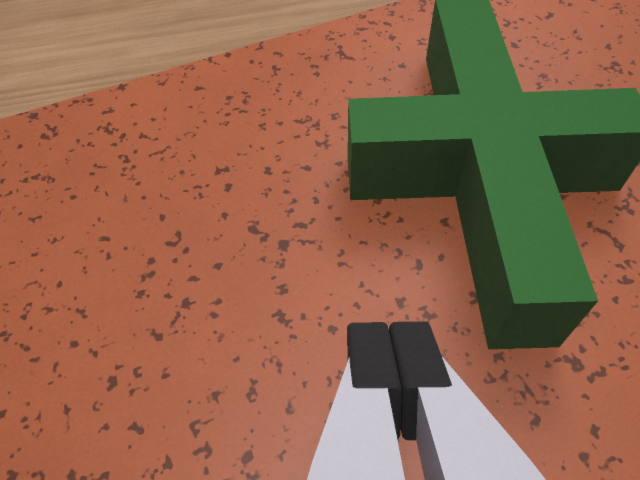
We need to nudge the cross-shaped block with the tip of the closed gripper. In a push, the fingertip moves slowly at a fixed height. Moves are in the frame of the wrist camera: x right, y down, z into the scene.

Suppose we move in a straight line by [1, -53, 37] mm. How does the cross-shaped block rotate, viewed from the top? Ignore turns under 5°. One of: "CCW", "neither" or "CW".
CW
